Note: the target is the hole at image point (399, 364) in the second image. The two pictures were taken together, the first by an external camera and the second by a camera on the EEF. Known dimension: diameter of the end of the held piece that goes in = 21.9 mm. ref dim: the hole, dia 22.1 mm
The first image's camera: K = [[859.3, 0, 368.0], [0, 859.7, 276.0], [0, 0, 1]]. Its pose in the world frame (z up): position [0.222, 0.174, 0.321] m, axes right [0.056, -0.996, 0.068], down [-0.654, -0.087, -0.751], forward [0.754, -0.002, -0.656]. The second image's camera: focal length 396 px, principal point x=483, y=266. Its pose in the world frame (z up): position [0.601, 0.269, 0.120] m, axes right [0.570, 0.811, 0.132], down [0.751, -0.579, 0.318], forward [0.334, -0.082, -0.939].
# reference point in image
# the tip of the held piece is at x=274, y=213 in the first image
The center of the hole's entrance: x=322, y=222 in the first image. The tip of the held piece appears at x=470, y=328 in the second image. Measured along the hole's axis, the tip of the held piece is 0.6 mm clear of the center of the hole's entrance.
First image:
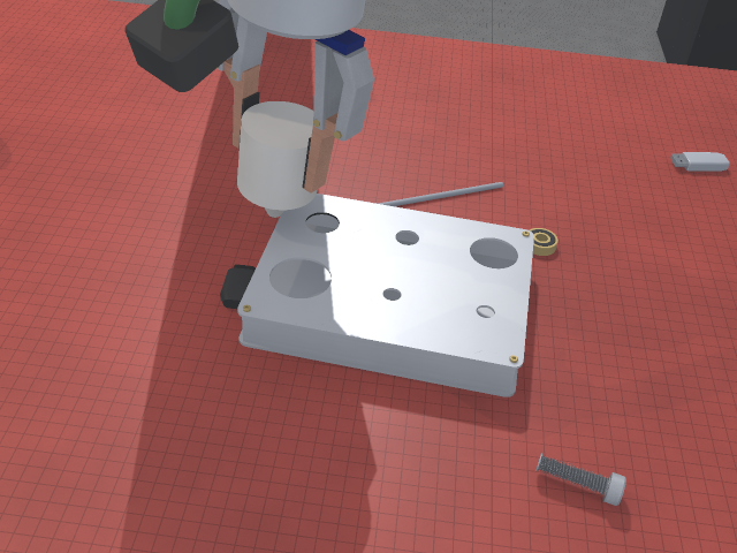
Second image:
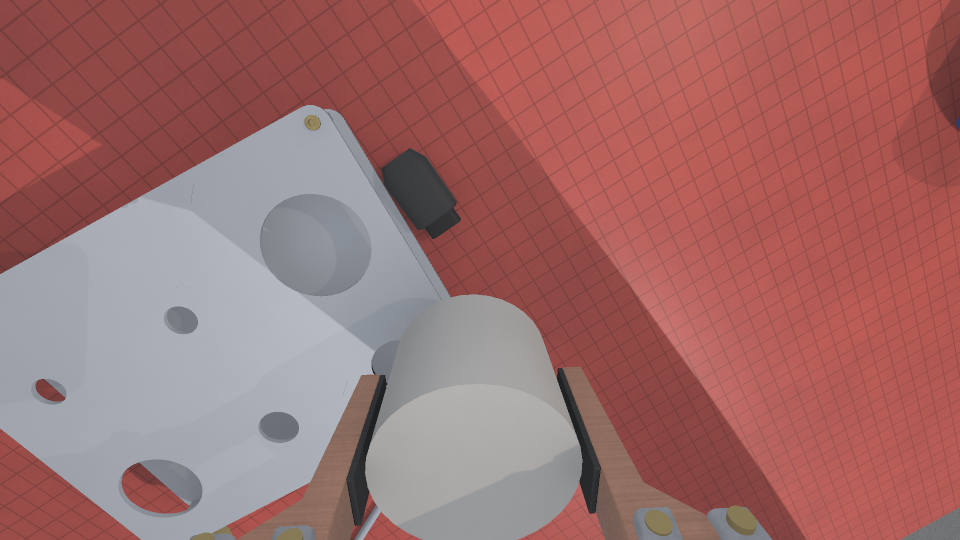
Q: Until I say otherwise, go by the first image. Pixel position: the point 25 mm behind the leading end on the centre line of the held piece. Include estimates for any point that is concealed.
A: x=277, y=182

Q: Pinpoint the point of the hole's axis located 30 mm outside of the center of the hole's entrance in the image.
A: x=324, y=184

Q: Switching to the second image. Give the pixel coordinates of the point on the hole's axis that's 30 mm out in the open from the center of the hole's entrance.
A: x=393, y=414

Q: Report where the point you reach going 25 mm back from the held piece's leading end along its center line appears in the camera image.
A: x=471, y=364

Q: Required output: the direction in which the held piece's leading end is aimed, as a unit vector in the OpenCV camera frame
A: [-0.04, -0.35, 0.93]

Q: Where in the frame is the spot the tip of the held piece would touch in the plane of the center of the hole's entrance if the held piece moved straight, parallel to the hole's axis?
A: x=470, y=327

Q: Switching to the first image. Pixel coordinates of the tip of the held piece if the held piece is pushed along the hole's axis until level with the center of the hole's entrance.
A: x=274, y=213

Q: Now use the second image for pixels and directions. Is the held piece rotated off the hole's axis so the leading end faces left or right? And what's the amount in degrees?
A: 5.1 deg right

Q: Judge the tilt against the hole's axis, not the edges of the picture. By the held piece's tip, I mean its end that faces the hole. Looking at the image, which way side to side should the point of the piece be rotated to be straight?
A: Left

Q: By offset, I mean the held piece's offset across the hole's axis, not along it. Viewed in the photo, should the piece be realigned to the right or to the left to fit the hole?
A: Left

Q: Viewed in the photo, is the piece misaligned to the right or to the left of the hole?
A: Right

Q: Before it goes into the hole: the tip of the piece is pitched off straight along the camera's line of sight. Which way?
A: Toward the lens

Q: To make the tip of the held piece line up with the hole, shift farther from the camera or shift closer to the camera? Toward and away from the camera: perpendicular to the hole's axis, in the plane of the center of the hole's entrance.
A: farther

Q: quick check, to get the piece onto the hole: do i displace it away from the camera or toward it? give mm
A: away from the camera, 15 mm
